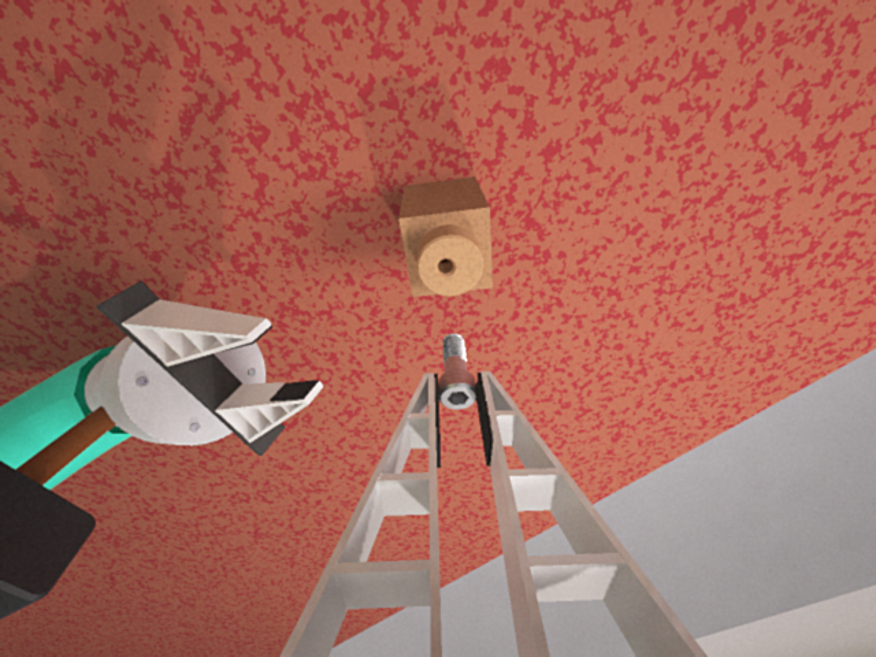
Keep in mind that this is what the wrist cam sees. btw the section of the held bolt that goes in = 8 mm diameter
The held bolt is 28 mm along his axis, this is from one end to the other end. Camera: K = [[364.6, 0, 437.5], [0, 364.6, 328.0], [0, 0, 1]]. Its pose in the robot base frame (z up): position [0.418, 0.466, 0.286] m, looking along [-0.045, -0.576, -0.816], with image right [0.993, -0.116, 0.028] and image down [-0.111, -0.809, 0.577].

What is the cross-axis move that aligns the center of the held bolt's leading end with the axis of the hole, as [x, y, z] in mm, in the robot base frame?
[0.1, -1.9, 0.0]
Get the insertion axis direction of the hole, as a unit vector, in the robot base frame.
[0.00, 0.00, -1.00]
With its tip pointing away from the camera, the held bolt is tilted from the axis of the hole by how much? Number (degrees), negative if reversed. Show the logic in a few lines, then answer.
Tip at (452, 341)
20 mm back along its center line: (456, 380)
If it were straight, that would be at (456, 378)
The difference has a component of 2.7 px farther from the camera
At about 2.23 px/mm, that's 2.7 / 2.23 = 1.2 mm
Its tail end leans asin(1.2 / 20) = 3° that way, so its tip points closer to the camera
Final answer: -3
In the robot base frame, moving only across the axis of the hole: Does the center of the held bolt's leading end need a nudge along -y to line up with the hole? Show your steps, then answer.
Move right ≈ 0.1 mm, along [1.00, -0.01, 0.00]
Move farther from the camera ≈ 1.9 mm, along [-0.01, -1.00, 0.00]
y: 0.1 × -0.01 + 1.9 × -1.0 = -1.9 mm
Final answer: Yes
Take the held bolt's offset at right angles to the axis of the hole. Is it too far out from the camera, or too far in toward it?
Too far in toward the camera, 1.9 mm.
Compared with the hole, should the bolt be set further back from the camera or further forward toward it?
Further back
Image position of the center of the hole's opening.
(445, 267)
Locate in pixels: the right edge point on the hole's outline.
(453, 266)
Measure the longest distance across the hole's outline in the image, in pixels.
16
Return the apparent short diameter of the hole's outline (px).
15
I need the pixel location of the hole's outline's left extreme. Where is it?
(437, 268)
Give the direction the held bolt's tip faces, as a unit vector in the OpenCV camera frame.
[-0.03, -0.63, 0.78]
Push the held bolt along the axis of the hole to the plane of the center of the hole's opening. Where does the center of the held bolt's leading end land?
(445, 264)
